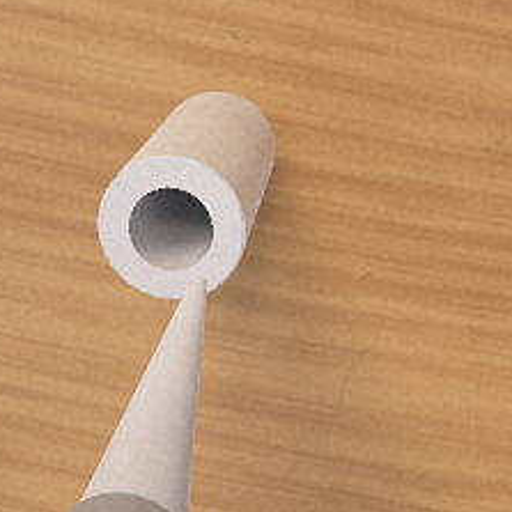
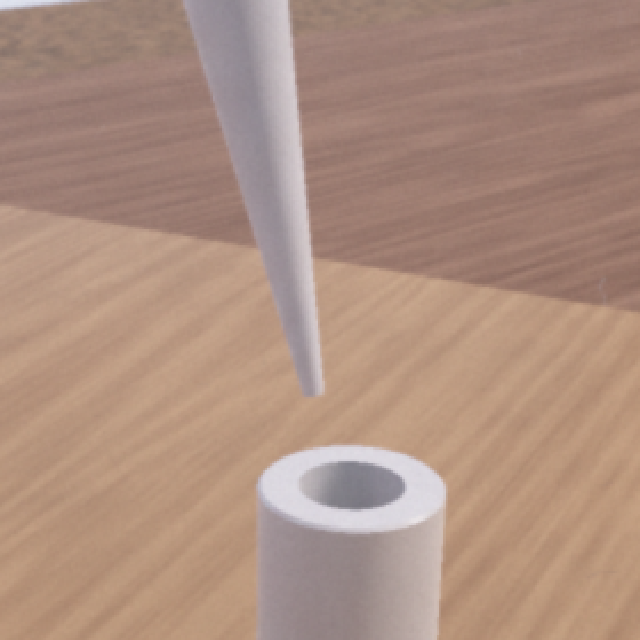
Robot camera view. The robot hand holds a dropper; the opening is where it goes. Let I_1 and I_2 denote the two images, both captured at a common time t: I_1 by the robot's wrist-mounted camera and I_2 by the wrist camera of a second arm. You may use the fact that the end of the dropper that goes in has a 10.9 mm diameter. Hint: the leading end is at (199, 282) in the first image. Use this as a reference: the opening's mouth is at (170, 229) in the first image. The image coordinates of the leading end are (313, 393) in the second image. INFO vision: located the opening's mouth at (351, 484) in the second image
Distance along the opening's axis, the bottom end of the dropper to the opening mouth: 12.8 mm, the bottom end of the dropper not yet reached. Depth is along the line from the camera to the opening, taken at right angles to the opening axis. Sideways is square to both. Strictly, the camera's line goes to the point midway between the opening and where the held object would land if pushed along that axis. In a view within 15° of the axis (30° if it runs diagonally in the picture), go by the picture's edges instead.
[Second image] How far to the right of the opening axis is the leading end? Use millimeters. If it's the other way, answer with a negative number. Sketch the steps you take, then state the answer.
Leading end at (313, 393), opening at (351, 484)
Gap along the axis ≈ 12.8 mm
Pushed straight in, it lands at (310, 504)
Its miss has a component of 40.4 px to the left
Scale that way ≈ 9.26 px/mm
Offset = 40.4 / 9.26 = 4.4 mm
Answer: -4.4
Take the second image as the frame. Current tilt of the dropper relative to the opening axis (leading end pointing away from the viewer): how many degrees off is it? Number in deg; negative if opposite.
-4
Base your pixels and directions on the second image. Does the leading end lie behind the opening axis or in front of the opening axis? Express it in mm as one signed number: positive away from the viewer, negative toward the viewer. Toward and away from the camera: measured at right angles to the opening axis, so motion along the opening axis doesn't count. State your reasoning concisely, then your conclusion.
The second image: leading end at (313, 393), opening at (351, 484)
The first image: leading end at (199, 282), opening at (170, 229)
Let g be the gap along the axis, d the offset away from the second image's camera, and s the offset to the right in the second image
s ≈ -4.4 mm
In the second image it looks 9.3 mm out along the axis: 0.89 g + 0.45 d + 0.01 s = 9.3
In the first image it looks 6.5 mm across the axis (right is positive): -0.72 d - 0.69 s = 6.5
Solving: g = 12.9 mm, d = -4.8 mm
Answer: -4.8
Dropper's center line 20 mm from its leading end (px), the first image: (173, 374)
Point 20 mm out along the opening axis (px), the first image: (143, 276)
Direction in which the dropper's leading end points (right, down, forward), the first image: [0.00, -0.36, 0.93]
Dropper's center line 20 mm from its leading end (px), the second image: (276, 204)
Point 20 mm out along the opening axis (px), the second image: (357, 312)
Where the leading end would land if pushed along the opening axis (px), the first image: (212, 252)
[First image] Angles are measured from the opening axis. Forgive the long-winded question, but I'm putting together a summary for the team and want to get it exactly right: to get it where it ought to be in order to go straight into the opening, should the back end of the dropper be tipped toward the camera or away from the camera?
Toward
